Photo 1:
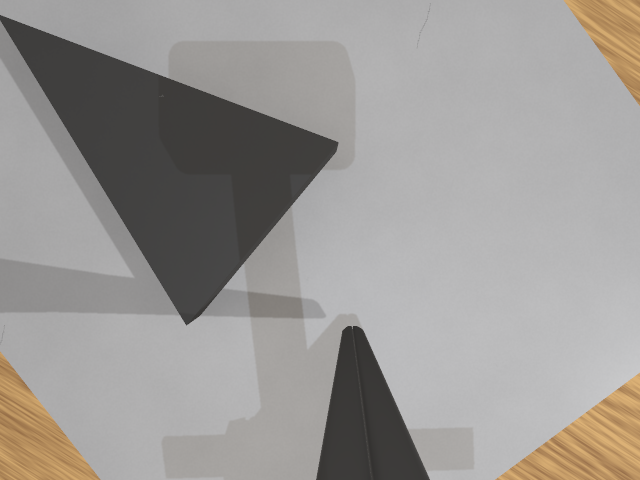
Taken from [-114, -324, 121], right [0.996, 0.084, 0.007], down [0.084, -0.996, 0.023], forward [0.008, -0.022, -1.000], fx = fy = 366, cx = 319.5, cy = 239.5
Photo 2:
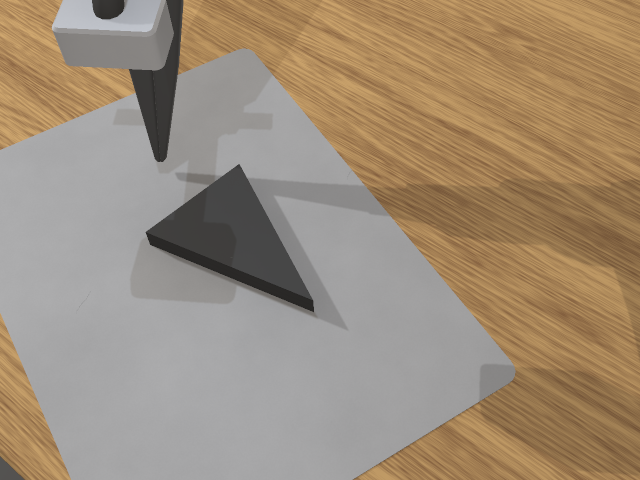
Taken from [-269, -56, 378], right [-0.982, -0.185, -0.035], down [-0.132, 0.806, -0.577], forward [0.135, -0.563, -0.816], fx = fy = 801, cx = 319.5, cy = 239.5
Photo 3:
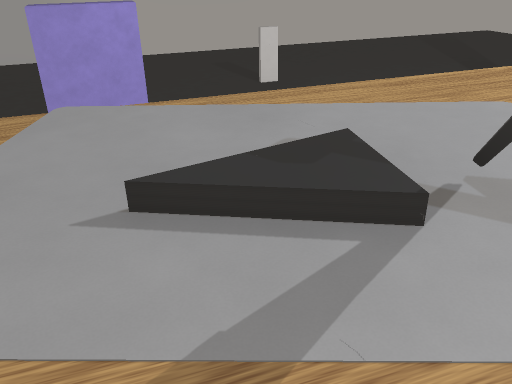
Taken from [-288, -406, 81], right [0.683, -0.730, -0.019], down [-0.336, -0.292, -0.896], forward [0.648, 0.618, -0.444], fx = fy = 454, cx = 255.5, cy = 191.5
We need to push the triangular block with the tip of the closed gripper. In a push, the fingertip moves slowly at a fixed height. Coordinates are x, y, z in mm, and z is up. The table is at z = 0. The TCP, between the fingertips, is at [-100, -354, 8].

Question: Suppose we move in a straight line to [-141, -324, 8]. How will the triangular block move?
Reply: It slides along with almost no turn.

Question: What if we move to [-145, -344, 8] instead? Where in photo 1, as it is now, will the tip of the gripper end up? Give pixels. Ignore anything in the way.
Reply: [212, 287]
